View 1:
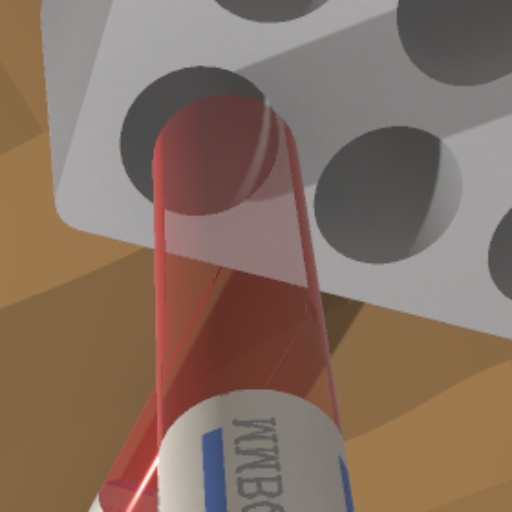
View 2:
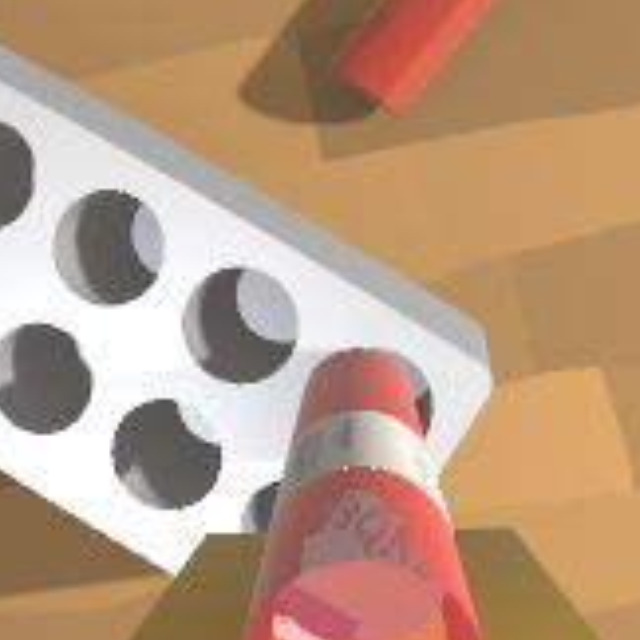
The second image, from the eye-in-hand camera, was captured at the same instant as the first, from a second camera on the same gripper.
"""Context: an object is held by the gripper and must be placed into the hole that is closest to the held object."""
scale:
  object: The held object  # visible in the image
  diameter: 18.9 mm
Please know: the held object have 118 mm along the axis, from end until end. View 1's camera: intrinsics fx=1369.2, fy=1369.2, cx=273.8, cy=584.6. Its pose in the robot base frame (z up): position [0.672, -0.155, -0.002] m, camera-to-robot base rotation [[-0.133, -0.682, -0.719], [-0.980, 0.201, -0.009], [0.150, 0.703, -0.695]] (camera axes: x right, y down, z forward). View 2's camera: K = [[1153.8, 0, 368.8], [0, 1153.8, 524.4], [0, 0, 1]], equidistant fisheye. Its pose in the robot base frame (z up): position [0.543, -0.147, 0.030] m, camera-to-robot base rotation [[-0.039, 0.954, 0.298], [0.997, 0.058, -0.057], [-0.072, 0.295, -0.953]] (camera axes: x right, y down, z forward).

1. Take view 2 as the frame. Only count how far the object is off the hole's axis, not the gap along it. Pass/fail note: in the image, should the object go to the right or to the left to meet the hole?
To the right
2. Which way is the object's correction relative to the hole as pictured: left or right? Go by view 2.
Right
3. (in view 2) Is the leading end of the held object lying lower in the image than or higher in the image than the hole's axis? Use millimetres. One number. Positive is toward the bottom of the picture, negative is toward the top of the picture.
-1.5
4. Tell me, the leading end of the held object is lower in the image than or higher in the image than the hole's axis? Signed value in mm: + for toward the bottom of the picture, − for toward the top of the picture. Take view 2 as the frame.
-1.5
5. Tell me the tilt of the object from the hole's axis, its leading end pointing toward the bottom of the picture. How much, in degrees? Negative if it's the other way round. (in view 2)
1
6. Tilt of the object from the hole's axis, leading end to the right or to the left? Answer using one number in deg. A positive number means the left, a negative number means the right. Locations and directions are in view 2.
5
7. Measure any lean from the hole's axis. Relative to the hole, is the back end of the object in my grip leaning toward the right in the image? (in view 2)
Yes
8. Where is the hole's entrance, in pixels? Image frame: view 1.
(200, 144)
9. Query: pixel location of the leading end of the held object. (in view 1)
(225, 159)
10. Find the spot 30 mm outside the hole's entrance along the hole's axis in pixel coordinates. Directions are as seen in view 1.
(229, 268)
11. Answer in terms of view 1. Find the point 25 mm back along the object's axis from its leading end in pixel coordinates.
(235, 269)
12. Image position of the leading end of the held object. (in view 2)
(357, 401)
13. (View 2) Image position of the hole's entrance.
(374, 406)
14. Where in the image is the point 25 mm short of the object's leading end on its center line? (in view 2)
(357, 430)
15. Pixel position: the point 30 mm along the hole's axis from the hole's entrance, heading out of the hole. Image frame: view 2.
(360, 445)
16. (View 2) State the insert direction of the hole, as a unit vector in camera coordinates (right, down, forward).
[0.07, -0.29, 0.95]
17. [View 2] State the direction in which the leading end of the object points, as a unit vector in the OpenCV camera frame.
[-0.01, -0.28, 0.96]
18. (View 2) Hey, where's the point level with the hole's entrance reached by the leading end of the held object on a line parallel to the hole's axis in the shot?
(358, 398)
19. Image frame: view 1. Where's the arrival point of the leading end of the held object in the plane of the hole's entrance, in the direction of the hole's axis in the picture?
(223, 149)
